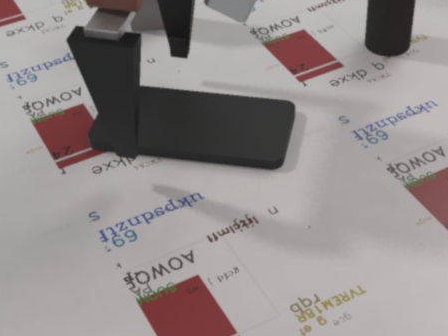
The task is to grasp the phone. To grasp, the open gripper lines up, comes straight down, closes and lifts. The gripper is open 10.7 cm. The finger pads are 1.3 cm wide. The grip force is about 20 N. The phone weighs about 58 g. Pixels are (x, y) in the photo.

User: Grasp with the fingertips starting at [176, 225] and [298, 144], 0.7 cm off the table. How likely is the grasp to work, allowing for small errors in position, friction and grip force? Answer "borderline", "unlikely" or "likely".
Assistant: unlikely
